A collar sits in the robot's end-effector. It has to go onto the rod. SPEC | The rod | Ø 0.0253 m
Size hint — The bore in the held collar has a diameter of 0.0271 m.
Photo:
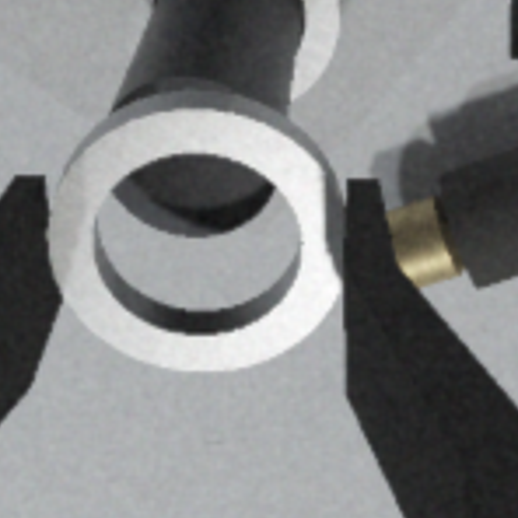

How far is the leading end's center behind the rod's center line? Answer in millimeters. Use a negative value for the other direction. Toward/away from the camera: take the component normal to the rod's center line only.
3.2

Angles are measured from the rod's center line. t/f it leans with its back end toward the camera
true

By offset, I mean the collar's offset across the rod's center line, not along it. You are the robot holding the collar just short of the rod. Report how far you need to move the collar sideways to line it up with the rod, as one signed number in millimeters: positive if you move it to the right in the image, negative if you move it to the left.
-3.5 mm

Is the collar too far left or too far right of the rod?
right

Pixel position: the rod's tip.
(189, 160)

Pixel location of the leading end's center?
(199, 223)

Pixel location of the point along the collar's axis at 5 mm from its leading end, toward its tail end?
(198, 242)

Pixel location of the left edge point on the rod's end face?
(100, 136)

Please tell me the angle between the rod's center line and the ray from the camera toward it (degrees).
30

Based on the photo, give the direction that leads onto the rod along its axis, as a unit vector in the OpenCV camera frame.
[0.00, -0.39, 0.92]

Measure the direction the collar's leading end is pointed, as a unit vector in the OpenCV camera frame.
[-0.09, -0.33, 0.94]

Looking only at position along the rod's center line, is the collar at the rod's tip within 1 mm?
No

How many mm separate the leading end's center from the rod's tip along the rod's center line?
10.0 mm

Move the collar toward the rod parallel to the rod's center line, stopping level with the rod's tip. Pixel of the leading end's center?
(208, 185)

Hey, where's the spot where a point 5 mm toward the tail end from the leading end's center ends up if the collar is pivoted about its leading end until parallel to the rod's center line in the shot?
(194, 243)

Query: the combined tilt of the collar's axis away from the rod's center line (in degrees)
6
